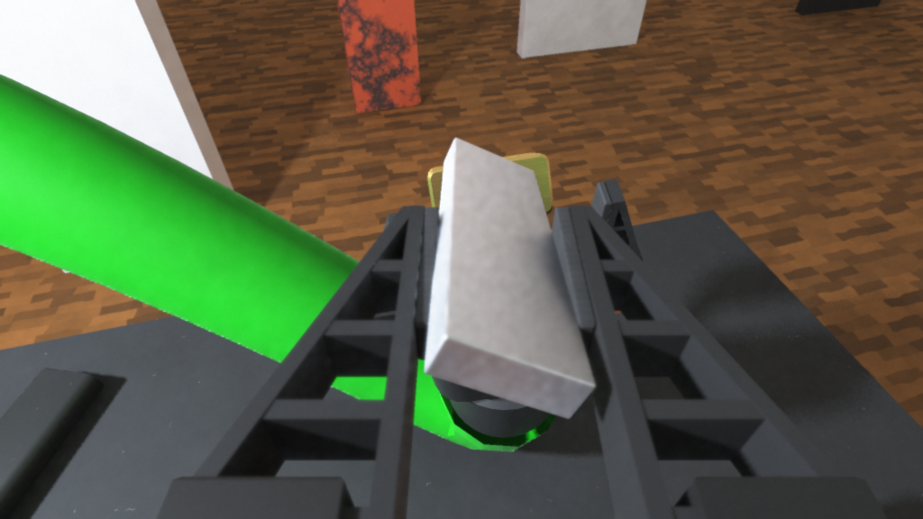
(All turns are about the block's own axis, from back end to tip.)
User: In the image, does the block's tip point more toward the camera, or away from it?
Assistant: away
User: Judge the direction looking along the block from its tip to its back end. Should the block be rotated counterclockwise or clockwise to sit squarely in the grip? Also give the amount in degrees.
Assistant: clockwise, 24°
